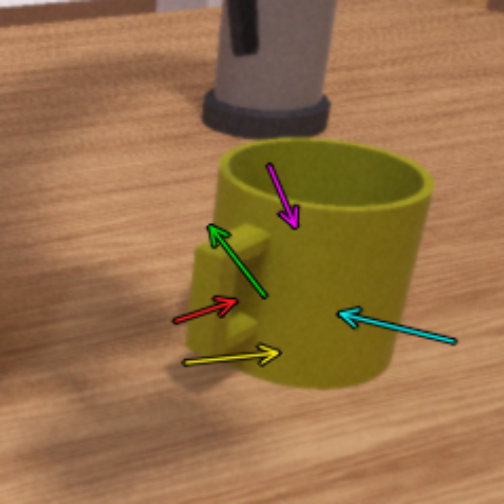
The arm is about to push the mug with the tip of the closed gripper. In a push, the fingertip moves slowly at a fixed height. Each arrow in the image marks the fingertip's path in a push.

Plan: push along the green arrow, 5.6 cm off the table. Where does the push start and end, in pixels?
From (264, 295) to (210, 227)

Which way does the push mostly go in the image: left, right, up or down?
up

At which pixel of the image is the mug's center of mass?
(296, 275)

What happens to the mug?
It slides, and turns clockwise by about 30° (seen from above).
